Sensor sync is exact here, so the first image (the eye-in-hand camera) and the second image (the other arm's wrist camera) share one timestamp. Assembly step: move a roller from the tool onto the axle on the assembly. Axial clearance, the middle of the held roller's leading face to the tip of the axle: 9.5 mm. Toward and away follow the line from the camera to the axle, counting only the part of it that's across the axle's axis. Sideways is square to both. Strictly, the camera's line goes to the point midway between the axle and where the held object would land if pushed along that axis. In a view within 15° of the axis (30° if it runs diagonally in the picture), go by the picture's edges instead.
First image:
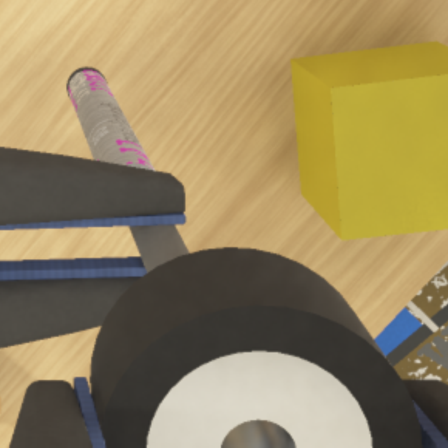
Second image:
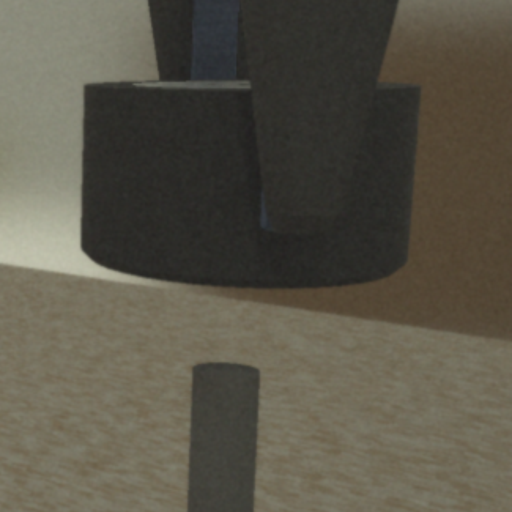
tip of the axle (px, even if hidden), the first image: [198, 326]
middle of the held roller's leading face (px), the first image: [228, 375]
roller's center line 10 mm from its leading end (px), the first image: [247, 426]
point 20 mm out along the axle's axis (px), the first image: [241, 420]
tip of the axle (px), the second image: [226, 369]
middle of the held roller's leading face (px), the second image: [237, 259]
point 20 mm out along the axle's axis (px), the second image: [235, 137]
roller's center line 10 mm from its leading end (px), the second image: [243, 142]
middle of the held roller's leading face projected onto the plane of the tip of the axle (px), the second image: [233, 366]
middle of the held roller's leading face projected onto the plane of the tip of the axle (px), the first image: [208, 334]

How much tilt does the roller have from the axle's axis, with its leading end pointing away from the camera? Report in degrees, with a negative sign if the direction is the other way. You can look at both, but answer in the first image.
1

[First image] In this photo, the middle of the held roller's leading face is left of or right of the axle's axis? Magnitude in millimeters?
right, 0.6 mm

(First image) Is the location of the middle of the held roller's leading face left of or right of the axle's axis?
right

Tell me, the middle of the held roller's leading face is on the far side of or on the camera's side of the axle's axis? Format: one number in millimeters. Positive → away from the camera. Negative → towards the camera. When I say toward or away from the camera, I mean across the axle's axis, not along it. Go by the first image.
1.2

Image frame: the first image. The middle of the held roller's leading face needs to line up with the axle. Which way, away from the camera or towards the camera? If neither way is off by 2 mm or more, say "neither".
neither

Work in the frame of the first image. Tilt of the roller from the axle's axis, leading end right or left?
right

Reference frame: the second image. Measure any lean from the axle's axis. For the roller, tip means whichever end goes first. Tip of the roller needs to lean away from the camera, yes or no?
No

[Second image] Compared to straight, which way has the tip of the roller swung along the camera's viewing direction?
Away from the camera

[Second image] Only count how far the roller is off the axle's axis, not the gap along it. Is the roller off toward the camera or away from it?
away

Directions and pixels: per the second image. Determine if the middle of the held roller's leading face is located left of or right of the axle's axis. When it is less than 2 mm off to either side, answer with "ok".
ok

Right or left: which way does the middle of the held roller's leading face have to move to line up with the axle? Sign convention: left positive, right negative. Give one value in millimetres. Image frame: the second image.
0.6
